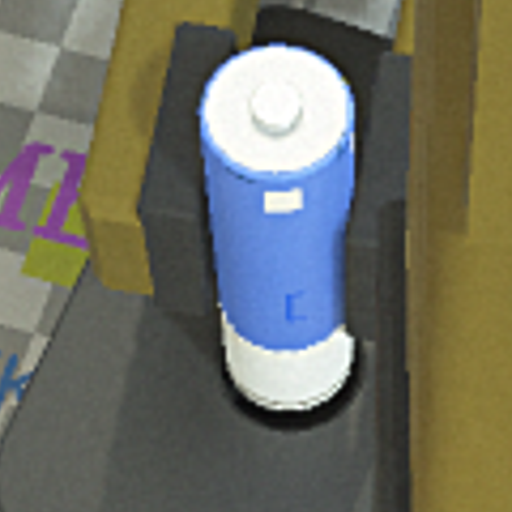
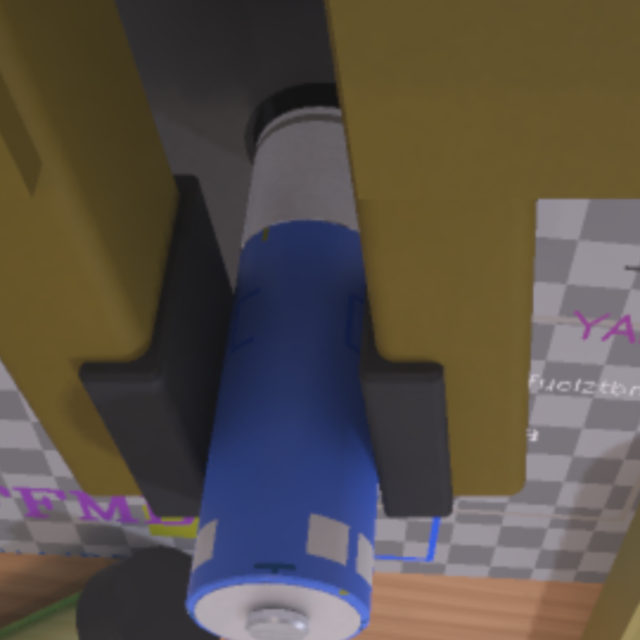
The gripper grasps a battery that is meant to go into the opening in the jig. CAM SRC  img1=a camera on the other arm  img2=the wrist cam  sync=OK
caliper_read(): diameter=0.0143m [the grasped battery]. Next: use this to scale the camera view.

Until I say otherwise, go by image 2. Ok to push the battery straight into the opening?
Yes. It's lined up and straight, so push it straight in.
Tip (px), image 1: (289, 354)
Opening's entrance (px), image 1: (290, 362)
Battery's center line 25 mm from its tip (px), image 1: (283, 245)
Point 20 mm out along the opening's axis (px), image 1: (286, 278)
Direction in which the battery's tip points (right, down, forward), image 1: [0.00, 0.29, 0.96]
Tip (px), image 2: (328, 159)
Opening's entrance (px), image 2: (331, 150)
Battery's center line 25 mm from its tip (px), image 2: (306, 359)
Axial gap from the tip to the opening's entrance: 1.5 mm
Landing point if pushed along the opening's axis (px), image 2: (329, 148)
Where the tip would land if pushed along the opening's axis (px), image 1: (289, 360)
